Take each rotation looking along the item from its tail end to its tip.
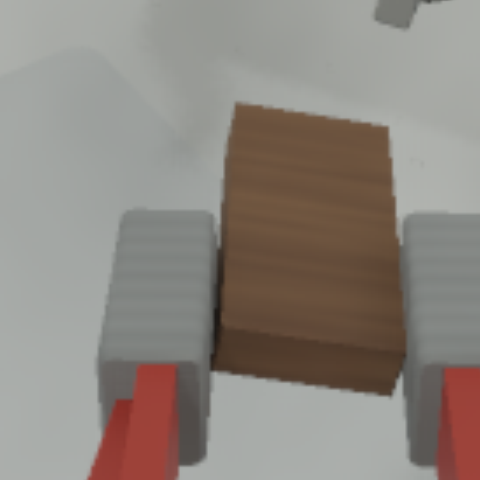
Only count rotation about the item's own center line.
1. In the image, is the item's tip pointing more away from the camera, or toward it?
away

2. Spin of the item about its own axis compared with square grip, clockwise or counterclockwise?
clockwise

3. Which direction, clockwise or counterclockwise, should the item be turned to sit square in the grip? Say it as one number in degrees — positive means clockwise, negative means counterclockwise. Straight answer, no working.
-10
